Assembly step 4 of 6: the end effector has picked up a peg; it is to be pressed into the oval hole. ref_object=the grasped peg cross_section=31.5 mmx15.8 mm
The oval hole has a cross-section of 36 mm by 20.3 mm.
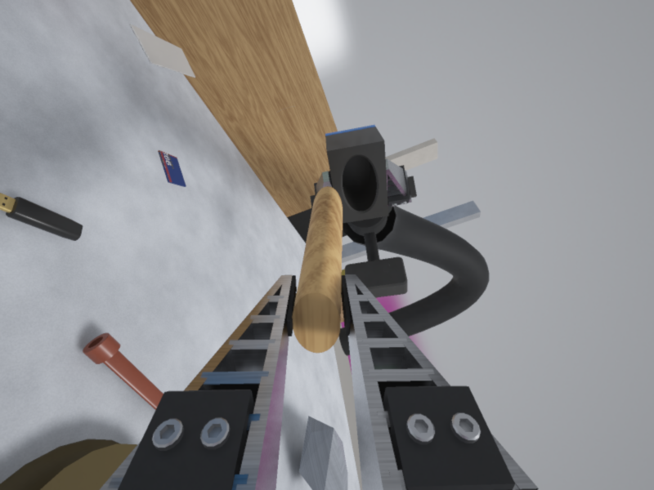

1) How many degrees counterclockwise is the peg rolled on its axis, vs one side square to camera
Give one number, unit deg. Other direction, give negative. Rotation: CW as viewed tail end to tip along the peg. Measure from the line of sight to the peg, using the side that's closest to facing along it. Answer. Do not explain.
4
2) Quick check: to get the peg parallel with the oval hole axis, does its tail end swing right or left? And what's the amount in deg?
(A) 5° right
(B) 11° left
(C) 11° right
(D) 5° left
A
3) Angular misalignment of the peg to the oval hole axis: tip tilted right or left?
Right
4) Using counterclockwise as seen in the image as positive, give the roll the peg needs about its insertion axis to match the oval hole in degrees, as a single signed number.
11
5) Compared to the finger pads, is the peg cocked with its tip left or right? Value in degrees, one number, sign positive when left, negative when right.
-5
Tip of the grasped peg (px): [327, 214]
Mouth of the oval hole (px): [359, 185]
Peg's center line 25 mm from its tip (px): [324, 242]
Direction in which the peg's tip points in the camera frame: [0.05, -0.61, 0.79]
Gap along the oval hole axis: 26.5 mm
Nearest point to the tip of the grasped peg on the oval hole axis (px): [365, 207]
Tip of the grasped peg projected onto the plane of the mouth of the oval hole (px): [326, 191]
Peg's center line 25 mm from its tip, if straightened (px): [328, 241]
